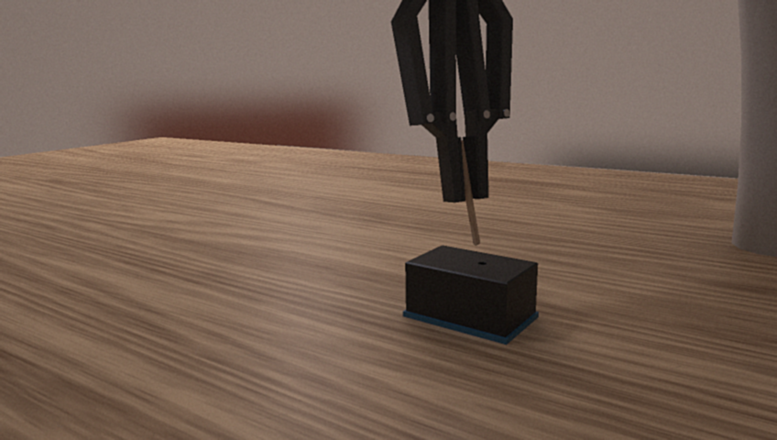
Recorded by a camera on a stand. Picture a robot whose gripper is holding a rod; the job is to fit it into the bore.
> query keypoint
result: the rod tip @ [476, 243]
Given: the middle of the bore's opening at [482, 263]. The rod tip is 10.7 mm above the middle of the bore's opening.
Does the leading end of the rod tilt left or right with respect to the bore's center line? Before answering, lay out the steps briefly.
Leading end at [476, 243]
30 mm back along its center line: [468, 197]
If it were straight, that would be at [477, 196]
The difference has a component of 8.8 px left
At about 1.67 px/mm, that's 8.8 / 1.67 = 5.3 mm
Its rear end leans asin(5.3 / 30) = 10° that way, so its leading end points right
Answer: right
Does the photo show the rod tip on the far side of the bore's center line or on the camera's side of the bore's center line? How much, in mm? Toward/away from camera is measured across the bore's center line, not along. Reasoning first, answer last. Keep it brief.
Leading end at [476, 243], bore at [482, 263]
Gap along the axis ≈ 10.7 mm
Pushed straight in, it lands at [476, 260]
Its miss has a component of 2.7 px away from the camera
Scale that way ≈ 0.51 px/mm
Offset = 2.7 / 0.51 = 5.3 mm
Answer: far side, 5.3 mm
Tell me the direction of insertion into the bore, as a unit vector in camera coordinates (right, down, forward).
[0.02, 0.97, 0.25]
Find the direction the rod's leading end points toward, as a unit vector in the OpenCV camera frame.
[0.20, 0.94, 0.28]
